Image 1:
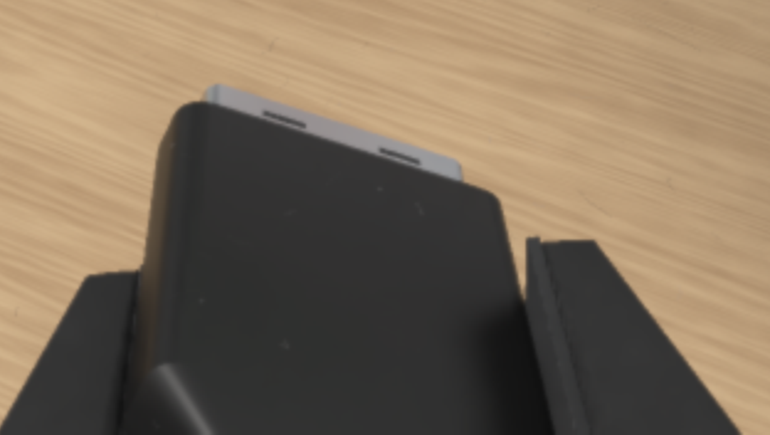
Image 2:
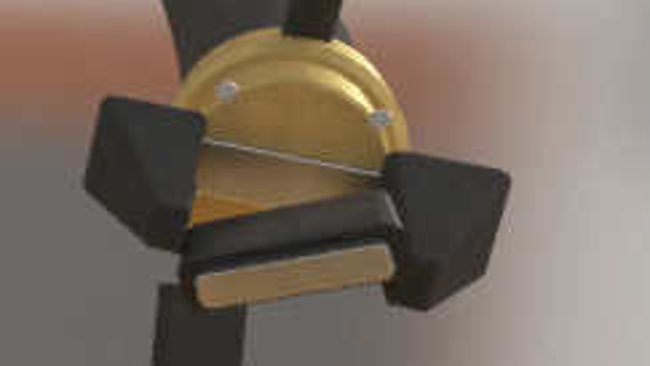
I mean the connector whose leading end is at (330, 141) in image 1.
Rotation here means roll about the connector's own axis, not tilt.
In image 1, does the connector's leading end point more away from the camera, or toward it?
away
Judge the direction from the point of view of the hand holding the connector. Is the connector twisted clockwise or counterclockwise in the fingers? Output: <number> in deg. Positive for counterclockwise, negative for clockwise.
-26.7
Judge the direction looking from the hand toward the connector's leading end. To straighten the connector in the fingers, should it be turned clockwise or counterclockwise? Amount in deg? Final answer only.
counterclockwise, 26.7°
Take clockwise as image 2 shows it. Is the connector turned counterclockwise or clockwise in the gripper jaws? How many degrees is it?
counterclockwise, 26.7°
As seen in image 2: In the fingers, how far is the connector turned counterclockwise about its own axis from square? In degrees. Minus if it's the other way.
26.7
